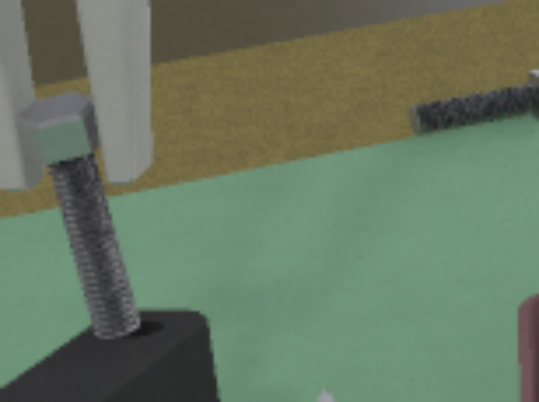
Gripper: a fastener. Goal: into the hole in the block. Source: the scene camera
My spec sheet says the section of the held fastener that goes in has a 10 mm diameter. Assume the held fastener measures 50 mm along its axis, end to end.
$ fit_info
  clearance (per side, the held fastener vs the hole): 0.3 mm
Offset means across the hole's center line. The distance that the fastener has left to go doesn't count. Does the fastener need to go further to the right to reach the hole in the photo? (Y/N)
Y
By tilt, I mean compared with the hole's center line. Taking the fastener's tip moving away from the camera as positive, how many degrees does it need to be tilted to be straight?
-6°
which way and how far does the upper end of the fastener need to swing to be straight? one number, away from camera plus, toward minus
+6°
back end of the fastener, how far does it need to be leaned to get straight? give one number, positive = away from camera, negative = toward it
+6°
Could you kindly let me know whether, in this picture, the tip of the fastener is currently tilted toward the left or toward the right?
The tip is tilted toward the right.
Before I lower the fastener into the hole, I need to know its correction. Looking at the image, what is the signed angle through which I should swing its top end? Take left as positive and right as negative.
-6°
